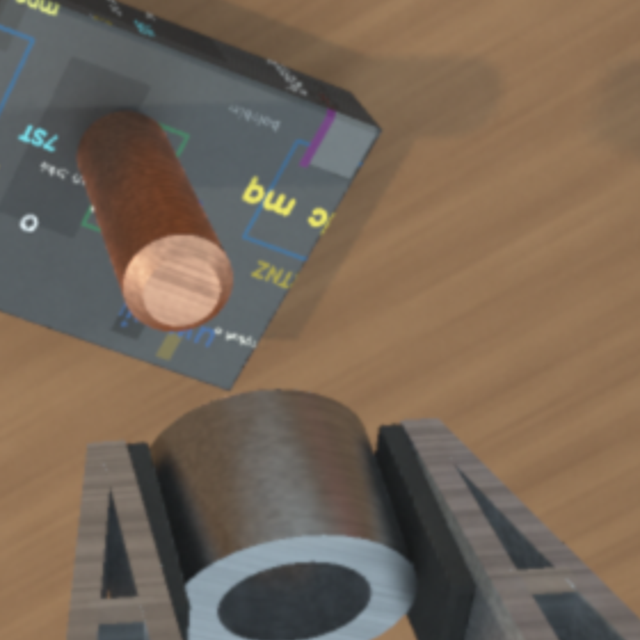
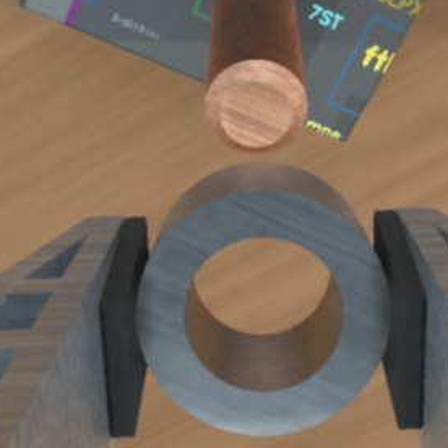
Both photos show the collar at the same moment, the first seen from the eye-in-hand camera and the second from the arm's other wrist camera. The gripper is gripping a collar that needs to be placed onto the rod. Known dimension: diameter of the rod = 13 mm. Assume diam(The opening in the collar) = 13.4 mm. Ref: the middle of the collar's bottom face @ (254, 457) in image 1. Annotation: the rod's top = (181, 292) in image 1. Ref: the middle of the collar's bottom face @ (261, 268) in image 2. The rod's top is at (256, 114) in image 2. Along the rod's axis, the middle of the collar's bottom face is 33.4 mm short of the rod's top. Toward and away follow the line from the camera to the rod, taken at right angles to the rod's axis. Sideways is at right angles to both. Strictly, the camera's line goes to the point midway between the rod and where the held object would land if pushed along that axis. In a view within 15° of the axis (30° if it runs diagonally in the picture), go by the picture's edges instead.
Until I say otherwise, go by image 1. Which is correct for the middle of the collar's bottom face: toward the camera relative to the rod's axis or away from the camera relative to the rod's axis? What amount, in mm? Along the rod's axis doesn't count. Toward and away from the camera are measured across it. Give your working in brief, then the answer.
Image 1: leading end at (254, 457), rod at (181, 292)
Image 2: leading end at (261, 268), rod at (256, 114)
Let g be the gap along the axis, d the offset away from image 1's camera, and s the offset to the right in image 1
s ≈ 0.3 mm
In image 1 it looks 16.9 mm out along the axis: 0.53 g + 0.85 d = 16.9
In image 2 it looks 15.0 mm out along the axis: 0.42 g - 0.85 d + 0.31 s = 15.0
Solving: g = 33.5 mm, d = -1.0 mm
Final answer: toward, 1.0 mm
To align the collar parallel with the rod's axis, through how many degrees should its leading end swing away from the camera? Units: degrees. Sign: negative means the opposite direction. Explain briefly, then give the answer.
If it were straight, the collar would be seen about 38° from end-on
It's seen about 56° from end-on
Its back end leans 56 - 38 = 18° away from the camera, so its leading end points toward the camera
Final answer: +18
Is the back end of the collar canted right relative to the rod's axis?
no
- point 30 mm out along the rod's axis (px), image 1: (245, 445)
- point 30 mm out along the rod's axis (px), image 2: (259, 241)
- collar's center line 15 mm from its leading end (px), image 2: (263, 314)
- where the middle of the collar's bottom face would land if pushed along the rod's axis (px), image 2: (257, 122)
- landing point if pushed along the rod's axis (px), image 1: (180, 284)
